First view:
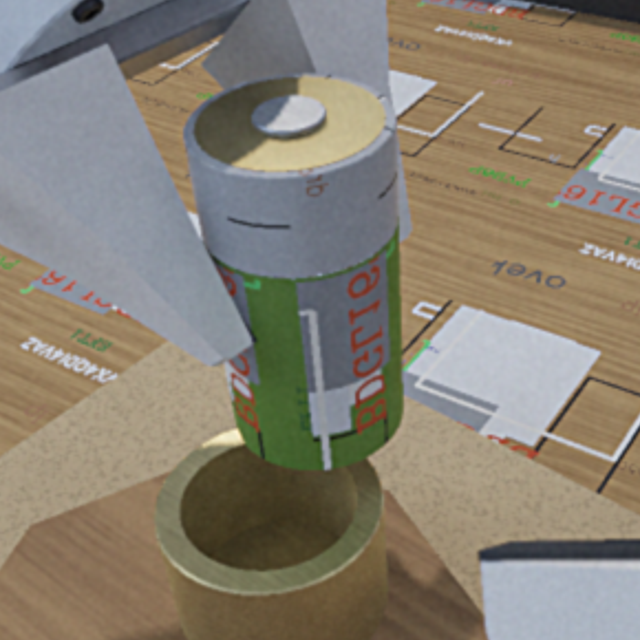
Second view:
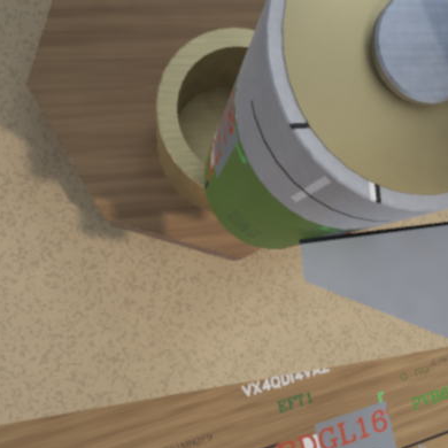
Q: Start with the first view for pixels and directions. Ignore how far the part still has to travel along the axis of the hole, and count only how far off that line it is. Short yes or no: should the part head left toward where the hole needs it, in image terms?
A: Yes
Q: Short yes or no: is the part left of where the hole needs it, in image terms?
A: No
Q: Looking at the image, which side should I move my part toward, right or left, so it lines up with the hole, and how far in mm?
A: Left, 11.9 mm
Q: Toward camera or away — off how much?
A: 15.3 mm away from the camera.
